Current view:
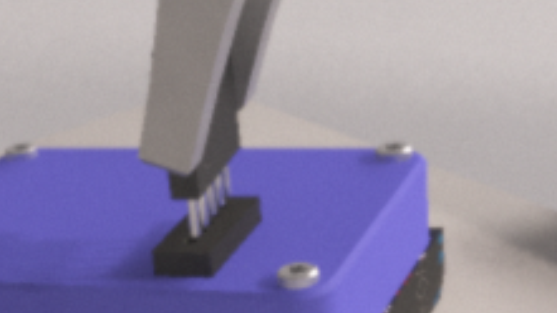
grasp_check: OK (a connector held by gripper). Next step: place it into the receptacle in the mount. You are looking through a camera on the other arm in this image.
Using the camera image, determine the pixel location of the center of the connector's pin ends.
[211, 213]
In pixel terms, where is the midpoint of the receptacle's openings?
[206, 222]
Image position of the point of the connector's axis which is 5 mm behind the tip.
[208, 183]
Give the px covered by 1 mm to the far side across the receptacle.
2.3
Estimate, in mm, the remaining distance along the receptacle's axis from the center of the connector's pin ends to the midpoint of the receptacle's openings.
2.3 mm
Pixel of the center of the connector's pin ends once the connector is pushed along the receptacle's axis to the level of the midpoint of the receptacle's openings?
[213, 227]
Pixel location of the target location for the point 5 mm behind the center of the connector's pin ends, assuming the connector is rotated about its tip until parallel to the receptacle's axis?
[208, 182]
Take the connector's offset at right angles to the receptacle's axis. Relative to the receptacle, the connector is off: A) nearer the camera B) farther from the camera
A
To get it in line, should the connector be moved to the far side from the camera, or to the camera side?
To the far side from the camera, 2.3 mm.
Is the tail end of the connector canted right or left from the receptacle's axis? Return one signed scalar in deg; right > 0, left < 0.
-1
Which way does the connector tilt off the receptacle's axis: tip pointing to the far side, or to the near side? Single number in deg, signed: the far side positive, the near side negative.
4
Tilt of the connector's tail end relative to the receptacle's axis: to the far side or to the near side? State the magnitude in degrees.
4° to the near side
